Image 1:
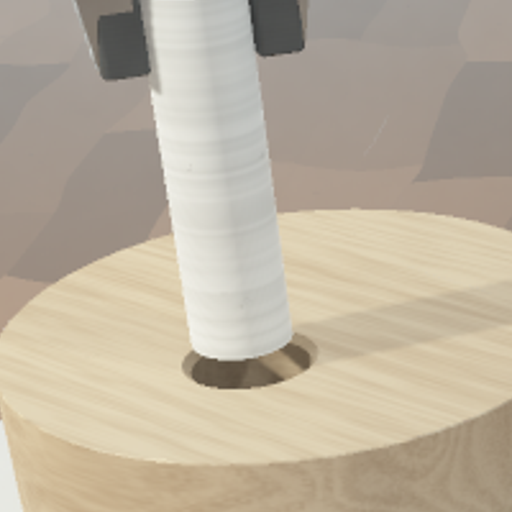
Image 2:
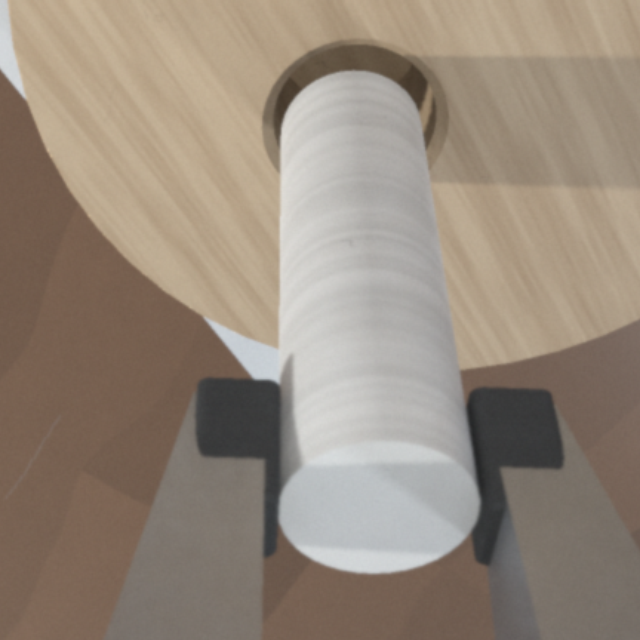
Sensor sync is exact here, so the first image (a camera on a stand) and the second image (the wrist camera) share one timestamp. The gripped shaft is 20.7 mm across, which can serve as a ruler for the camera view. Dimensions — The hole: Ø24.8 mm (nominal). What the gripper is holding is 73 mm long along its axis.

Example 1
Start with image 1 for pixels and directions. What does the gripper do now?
It's lined up and straight, so guide it straight in.
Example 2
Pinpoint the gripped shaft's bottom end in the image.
x=242, y=337
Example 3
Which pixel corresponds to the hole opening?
x=250, y=358
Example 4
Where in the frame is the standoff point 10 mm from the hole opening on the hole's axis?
x=243, y=314
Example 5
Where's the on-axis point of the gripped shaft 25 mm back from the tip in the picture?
x=225, y=224
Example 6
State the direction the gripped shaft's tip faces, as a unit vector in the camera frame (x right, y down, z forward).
[0.04, 0.85, 0.52]
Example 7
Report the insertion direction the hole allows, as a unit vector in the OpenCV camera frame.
[0.04, 0.85, 0.52]
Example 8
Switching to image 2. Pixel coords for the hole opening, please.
x=354, y=127
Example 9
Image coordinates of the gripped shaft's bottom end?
x=351, y=135
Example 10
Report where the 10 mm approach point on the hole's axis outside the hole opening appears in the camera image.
x=357, y=163
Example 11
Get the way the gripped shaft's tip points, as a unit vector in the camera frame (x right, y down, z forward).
[0.02, -0.72, 0.70]
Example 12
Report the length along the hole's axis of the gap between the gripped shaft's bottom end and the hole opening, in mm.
4.4 mm
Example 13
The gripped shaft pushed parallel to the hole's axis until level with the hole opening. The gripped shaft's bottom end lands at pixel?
x=350, y=120
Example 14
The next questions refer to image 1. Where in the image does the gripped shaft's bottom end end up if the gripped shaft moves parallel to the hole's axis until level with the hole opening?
x=245, y=357
